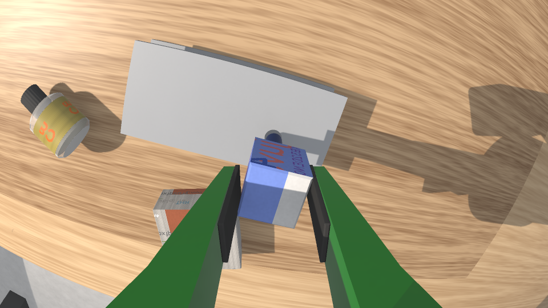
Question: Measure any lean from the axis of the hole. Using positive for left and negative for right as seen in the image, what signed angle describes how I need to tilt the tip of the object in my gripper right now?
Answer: 3.6°
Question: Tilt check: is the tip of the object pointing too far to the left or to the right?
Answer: right
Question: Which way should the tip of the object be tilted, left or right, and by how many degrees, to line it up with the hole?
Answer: Left, 3.6 degrees
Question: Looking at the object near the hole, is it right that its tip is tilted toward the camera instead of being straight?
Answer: No
